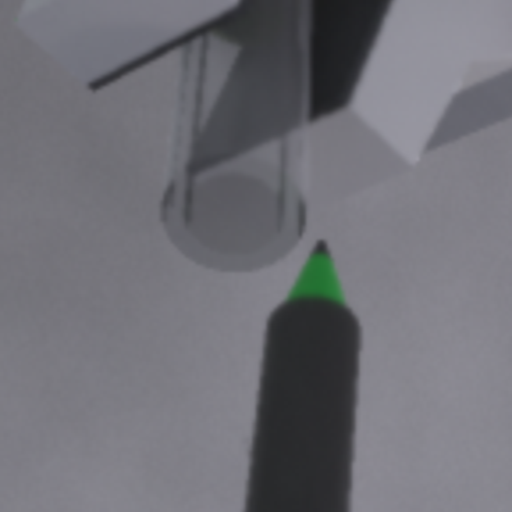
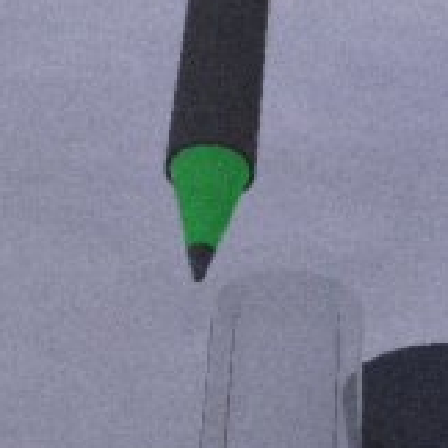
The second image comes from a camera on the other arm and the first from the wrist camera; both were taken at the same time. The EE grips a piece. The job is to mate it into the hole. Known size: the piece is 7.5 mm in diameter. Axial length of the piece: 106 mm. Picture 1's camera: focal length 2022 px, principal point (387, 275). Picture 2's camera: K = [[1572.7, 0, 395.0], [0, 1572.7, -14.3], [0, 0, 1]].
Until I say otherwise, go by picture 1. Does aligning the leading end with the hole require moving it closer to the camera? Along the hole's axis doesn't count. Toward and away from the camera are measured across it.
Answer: Yes
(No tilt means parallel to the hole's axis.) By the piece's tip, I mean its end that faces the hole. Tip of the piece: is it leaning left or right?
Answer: Right.
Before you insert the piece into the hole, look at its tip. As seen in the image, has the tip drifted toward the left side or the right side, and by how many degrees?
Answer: The right side, 3 degrees
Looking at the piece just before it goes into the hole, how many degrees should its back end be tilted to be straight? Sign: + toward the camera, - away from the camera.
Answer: +3°
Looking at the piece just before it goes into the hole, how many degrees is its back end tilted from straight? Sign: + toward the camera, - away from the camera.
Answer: -3°
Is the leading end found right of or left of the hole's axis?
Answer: Right
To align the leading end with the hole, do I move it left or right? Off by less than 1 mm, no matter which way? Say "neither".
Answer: Left
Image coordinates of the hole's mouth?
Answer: (233, 214)
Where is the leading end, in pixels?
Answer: (321, 243)
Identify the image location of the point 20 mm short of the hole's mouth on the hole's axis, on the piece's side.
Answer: (222, 369)
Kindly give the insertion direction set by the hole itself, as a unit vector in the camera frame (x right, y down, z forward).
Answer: [-0.02, -0.60, 0.80]
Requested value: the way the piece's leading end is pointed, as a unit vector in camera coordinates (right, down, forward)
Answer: [0.03, -0.64, 0.77]
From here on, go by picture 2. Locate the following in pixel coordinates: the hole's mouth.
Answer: (287, 312)
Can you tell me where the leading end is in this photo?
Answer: (197, 279)
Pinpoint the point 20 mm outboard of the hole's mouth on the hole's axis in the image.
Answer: (298, 114)
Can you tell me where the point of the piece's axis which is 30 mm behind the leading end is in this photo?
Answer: (227, 14)
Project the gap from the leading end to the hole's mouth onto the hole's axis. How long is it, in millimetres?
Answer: 0.6 mm
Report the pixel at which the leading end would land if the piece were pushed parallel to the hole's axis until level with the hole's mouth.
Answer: (197, 286)
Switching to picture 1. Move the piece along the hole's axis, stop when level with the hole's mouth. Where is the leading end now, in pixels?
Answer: (321, 239)
